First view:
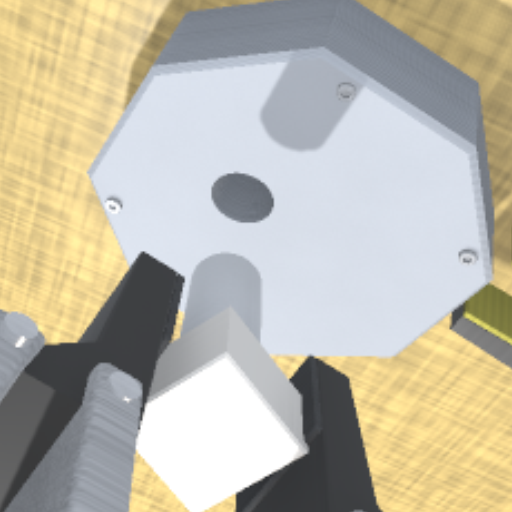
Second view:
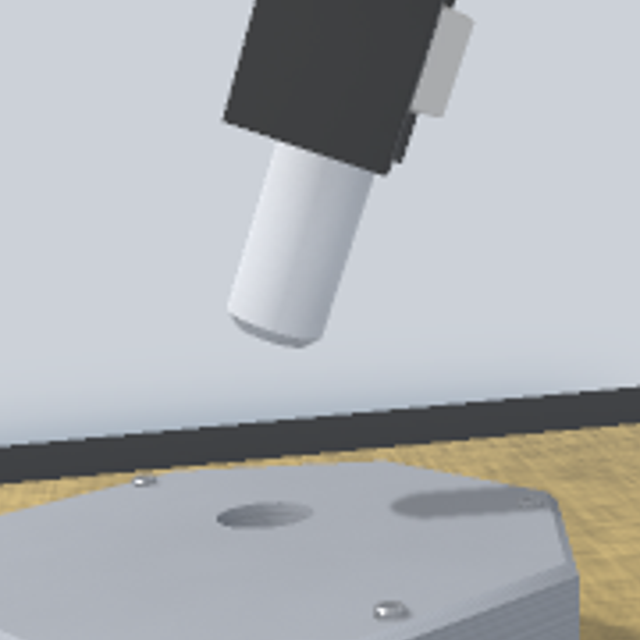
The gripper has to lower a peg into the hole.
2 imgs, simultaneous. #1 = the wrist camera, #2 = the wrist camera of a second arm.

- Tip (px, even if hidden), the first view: (226, 280)
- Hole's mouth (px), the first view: (242, 198)
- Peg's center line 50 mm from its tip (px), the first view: (210, 429)
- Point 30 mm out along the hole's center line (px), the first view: (208, 286)
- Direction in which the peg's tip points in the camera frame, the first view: [0.02, -0.32, 0.95]
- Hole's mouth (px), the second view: (265, 515)
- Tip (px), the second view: (270, 335)
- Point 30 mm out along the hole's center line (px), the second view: (249, 328)
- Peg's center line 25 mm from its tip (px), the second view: (320, 174)
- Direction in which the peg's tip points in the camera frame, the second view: [-0.30, 0.90, 0.33]
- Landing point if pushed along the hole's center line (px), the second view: (285, 518)
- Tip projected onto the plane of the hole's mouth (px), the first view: (257, 195)
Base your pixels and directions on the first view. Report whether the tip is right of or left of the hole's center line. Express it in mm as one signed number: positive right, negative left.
+3.2
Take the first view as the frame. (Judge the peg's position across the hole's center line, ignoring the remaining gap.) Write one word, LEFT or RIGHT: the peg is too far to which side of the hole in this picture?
RIGHT
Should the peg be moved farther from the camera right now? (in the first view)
Yes
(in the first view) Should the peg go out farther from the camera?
Yes
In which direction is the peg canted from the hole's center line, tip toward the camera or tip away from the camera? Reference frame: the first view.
Away
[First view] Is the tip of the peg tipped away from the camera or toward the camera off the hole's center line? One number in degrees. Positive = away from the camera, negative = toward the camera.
+21.1
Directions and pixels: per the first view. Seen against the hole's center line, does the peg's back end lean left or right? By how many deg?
Right, 6.2°
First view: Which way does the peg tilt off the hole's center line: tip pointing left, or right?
Left
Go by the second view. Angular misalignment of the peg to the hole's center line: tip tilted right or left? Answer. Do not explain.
Left
